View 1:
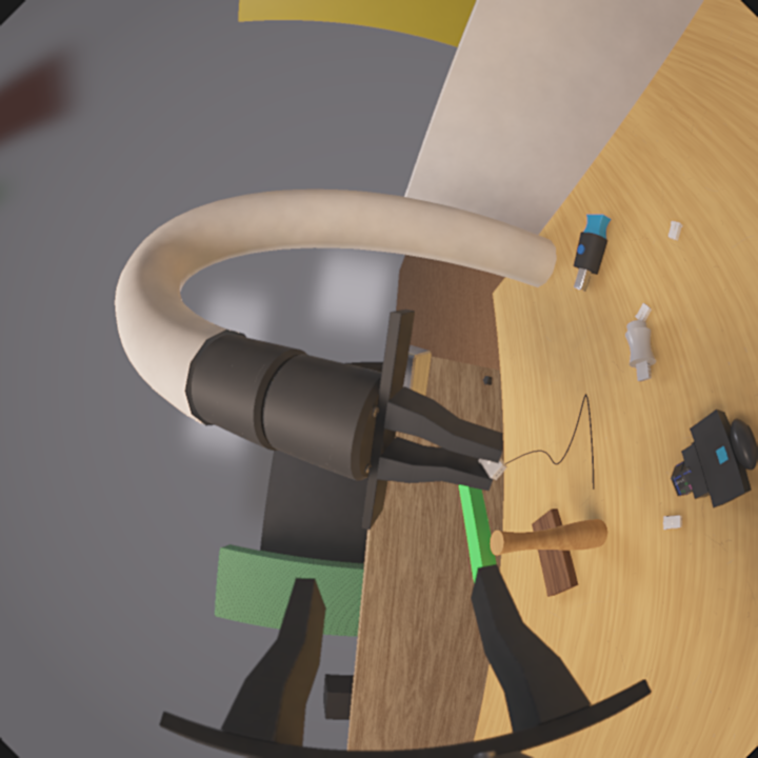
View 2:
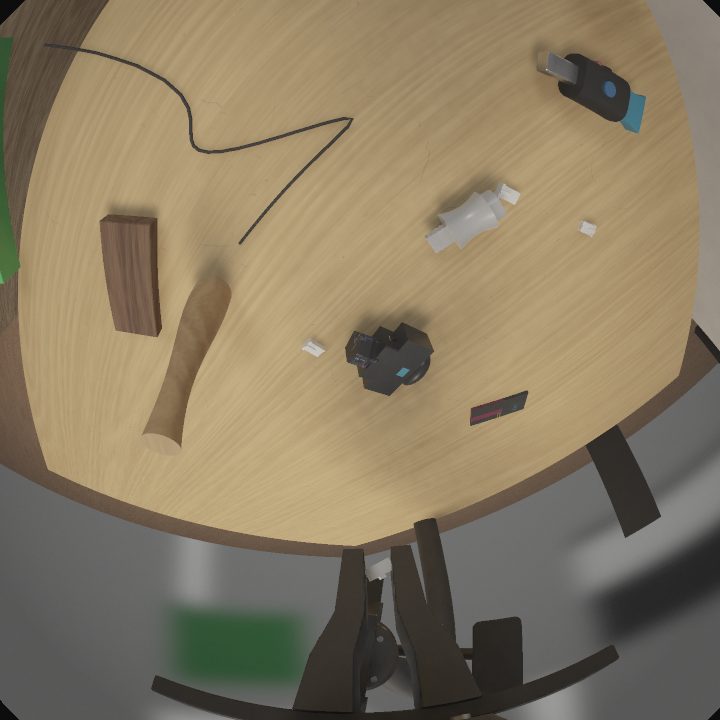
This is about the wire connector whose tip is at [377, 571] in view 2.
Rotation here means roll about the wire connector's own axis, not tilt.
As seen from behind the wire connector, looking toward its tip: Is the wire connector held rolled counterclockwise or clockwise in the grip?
counterclockwise
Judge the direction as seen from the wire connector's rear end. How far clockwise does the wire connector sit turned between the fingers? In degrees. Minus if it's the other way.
-26
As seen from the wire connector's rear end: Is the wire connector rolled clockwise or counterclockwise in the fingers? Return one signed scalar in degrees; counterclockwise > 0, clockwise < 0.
26
